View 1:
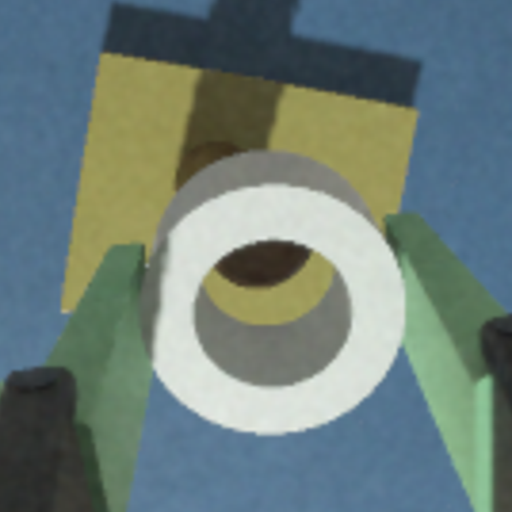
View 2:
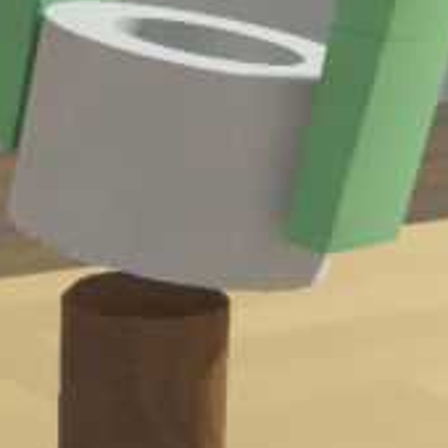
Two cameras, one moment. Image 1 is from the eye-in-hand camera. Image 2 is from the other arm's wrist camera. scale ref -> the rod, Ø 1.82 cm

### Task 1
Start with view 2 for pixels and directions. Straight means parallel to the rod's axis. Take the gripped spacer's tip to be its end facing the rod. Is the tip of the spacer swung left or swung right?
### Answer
It's swung left.

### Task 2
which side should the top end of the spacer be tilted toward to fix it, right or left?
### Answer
left

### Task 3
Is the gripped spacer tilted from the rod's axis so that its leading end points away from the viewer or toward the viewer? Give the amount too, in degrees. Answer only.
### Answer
1.2 deg away

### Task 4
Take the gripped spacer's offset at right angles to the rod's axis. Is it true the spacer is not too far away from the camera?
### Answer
No

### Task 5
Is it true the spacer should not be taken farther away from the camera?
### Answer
Yes

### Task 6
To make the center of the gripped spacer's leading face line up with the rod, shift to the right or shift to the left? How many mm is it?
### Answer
2.0 mm left
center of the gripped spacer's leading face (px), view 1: (267, 262)
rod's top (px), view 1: (261, 234)
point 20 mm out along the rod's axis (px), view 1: (286, 263)
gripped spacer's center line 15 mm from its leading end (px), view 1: (271, 297)
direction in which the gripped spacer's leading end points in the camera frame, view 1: [-0.02, -0.25, 0.97]
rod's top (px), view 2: (146, 286)
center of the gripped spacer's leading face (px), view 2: (166, 242)
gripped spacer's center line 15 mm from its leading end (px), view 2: (194, 105)
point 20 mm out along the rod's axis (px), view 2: (151, 98)
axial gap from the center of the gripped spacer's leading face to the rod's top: 4.2 mm
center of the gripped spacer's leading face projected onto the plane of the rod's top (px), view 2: (165, 280)
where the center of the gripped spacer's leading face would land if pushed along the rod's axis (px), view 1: (262, 256)
